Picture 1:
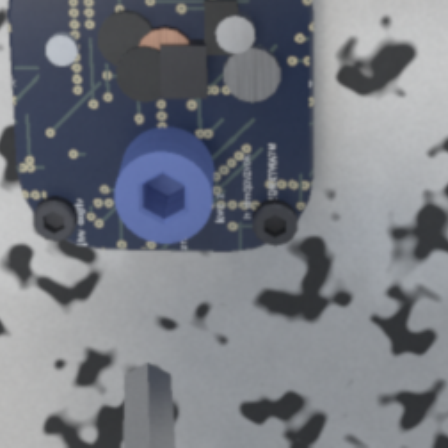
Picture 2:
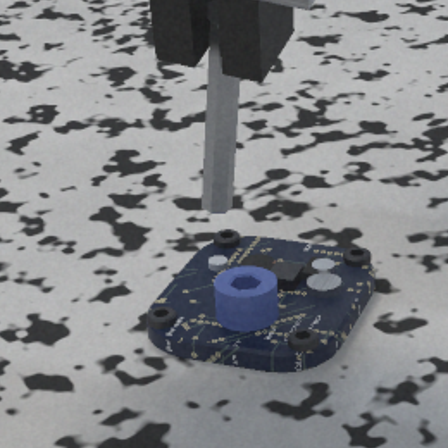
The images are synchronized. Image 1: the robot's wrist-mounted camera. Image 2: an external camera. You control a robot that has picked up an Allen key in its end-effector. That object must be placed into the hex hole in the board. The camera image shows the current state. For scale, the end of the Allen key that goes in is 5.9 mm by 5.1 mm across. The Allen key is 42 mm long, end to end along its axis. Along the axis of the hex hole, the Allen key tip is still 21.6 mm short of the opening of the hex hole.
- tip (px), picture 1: (148, 384)
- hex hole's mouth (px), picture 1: (163, 198)
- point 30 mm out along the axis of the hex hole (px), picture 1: (138, 343)
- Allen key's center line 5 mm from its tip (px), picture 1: (148, 415)
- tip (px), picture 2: (216, 208)
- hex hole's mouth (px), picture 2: (245, 281)
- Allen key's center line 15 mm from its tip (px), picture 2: (220, 135)
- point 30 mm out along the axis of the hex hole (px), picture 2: (236, 144)
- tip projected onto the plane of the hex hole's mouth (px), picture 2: (224, 307)
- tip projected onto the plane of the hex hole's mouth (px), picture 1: (163, 274)
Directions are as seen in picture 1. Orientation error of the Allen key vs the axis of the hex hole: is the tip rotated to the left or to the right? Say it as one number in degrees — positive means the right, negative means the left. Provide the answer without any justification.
-6
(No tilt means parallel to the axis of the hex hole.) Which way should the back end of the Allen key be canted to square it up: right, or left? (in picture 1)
It should be canted left.
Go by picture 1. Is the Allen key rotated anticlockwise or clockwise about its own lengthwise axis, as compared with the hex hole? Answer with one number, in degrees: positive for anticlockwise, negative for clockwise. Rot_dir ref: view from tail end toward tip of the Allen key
-1
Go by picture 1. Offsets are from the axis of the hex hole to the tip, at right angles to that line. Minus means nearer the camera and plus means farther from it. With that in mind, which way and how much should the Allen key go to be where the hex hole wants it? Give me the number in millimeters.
-10.8 mm
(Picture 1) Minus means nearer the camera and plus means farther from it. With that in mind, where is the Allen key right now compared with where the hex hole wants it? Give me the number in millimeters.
+10.8 mm
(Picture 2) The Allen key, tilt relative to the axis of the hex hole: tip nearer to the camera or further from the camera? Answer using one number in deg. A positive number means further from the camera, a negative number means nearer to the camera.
1
